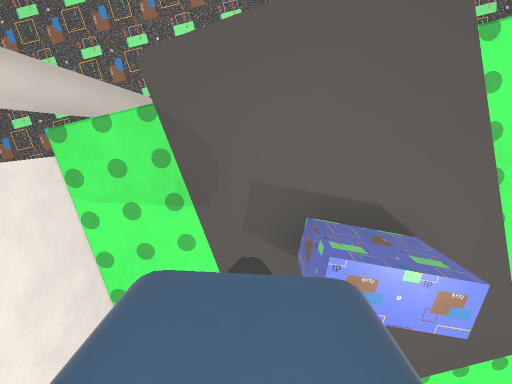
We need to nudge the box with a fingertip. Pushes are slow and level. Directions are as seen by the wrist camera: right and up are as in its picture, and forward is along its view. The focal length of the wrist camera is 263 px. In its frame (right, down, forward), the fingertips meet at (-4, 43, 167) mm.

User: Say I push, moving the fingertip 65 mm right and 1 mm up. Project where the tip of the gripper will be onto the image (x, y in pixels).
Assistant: (353, 259)

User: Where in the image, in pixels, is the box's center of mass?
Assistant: (374, 268)

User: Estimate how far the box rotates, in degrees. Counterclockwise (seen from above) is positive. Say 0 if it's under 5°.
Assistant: -10
